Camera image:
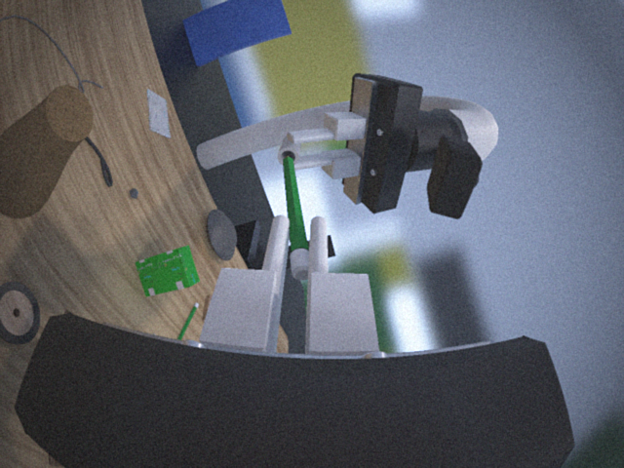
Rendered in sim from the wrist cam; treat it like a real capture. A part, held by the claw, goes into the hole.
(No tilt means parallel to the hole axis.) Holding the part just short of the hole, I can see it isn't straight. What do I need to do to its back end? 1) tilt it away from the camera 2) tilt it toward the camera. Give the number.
1

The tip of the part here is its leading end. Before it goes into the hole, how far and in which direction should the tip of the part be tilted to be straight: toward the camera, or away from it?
3° toward the camera

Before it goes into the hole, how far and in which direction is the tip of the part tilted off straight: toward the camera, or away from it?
3° away from the camera

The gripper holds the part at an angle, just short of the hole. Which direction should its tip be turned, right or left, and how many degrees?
Right, 8 degrees

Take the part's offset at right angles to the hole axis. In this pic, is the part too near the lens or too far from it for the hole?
Too near

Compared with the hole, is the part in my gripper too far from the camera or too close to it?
It's too close to the camera.
